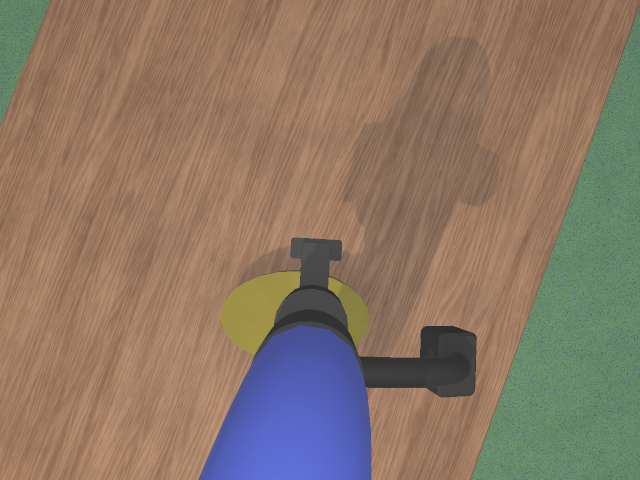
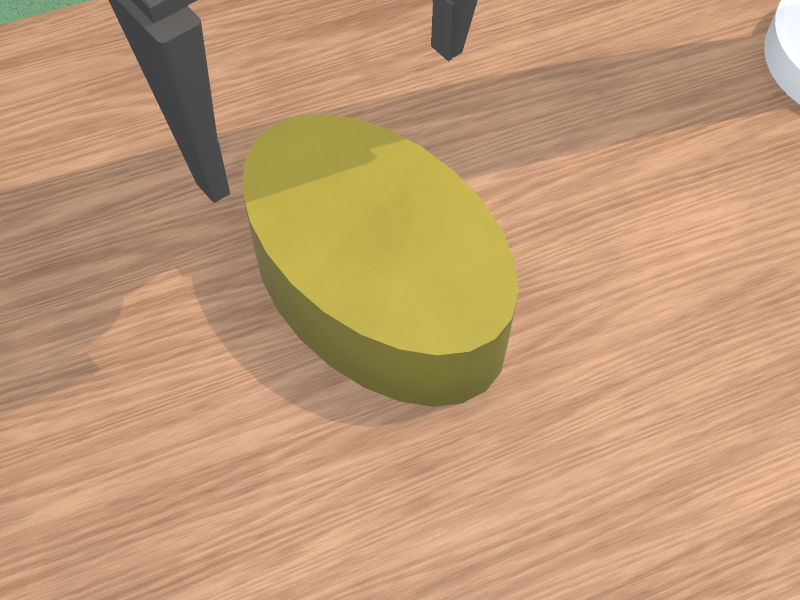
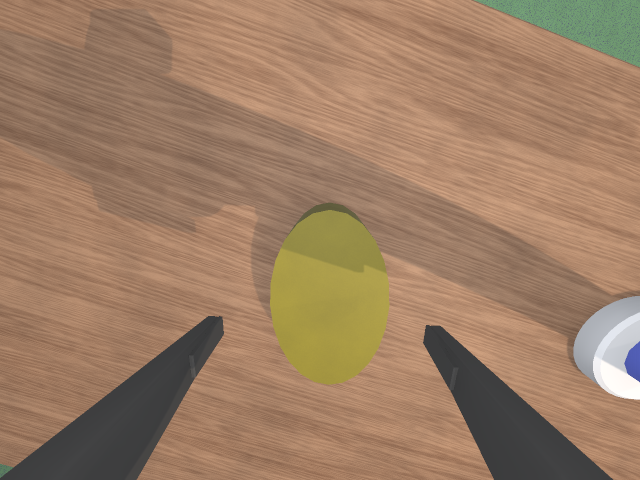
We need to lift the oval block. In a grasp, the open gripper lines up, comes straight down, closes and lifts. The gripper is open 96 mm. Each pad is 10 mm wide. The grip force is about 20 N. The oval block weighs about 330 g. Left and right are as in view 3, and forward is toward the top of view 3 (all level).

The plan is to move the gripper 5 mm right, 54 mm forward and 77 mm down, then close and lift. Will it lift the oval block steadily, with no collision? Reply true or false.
false

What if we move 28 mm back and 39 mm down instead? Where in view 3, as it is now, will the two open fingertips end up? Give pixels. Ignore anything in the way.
(252, 327) and (397, 333)

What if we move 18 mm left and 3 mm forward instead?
(186, 318) and (386, 327)

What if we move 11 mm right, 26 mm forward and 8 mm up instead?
(234, 282) and (464, 291)
